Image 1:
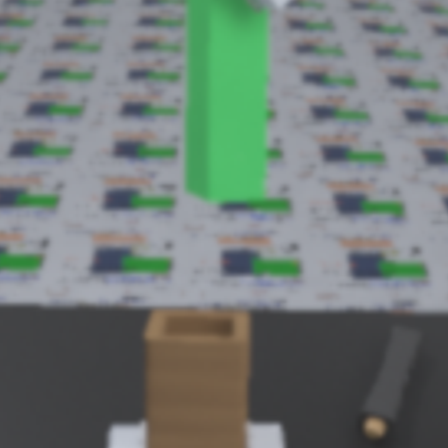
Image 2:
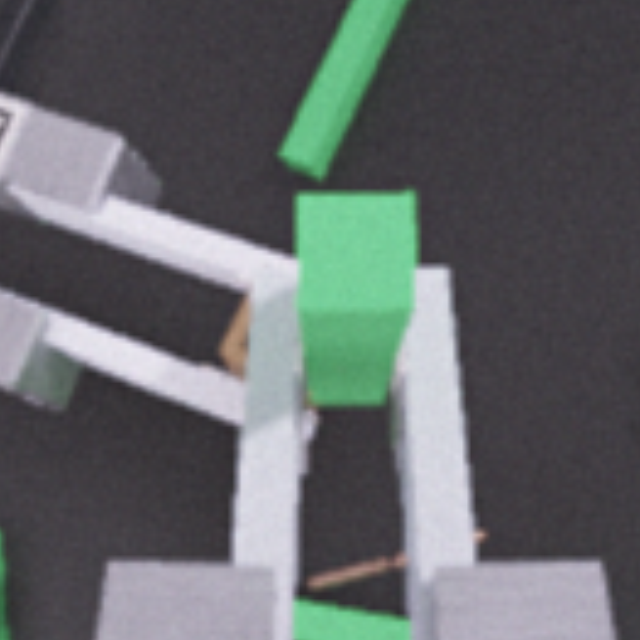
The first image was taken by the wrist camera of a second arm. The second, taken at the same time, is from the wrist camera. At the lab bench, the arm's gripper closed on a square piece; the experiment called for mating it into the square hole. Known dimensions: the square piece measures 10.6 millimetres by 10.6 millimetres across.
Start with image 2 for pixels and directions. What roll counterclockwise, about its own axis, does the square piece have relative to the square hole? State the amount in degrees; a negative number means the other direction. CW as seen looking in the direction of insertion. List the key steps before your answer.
Across its tip, its midline runs from [311, 368] to [382, 368]
Matched to the square hole, that would run from [314, 353] to [378, 383]
So it's rolled about 26° counterclockwise
=> 26
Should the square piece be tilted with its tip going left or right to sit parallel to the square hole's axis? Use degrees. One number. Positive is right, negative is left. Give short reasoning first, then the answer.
Tip at [346, 368]
50 mm back along its center line: [350, 315]
If it were straight, that would be at [357, 318]
The difference has a component of 6.2 px left
At about 8.67 px/mm, that's 6.2 / 8.67 = 0.7 mm
Its rear end leans asin(0.7 / 50) = 1° that way, so its tip points right
=> -1
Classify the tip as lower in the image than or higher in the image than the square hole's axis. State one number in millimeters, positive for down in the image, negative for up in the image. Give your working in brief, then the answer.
Tip at [346, 368], square hole at [287, 330]
Gap along the axis ≈ 19.9 mm
Pushed straight in, it lands at [343, 382]
Its miss has a component of 52.1 px down in the image
Scale that way ≈ 6.03 px/mm
Offset = 52.1 / 6.03 = 8.6 mm
=> 8.6
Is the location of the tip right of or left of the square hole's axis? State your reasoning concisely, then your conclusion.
Tip at [346, 368], square hole at [287, 330]
Gap along the axis ≈ 19.9 mm
Pushed straight in, it lands at [343, 382]
Its miss has a component of 56.2 px right
Scale that way ≈ 6.11 px/mm
Offset = 56.2 / 6.11 = 9.2 mm
=> right
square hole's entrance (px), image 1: [198, 324]
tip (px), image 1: [224, 195]
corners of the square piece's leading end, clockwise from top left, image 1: [184, 191], [239, 188], [265, 198], [208, 202]
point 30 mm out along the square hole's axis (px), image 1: [200, 145]
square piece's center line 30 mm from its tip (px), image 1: [226, 22]
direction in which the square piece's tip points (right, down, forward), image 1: [0.00, 0.96, 0.27]
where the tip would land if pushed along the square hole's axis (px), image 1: [222, 304]
